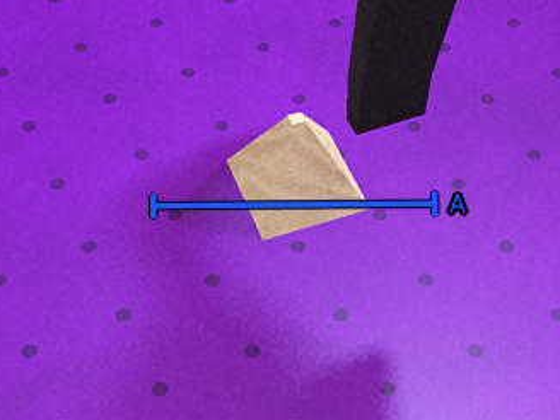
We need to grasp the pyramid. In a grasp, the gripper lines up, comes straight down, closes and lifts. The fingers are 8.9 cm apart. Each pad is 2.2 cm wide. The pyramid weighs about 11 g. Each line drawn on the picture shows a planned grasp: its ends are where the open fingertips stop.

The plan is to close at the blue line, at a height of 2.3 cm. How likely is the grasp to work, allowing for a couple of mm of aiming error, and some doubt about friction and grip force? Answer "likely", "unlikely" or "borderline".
unlikely
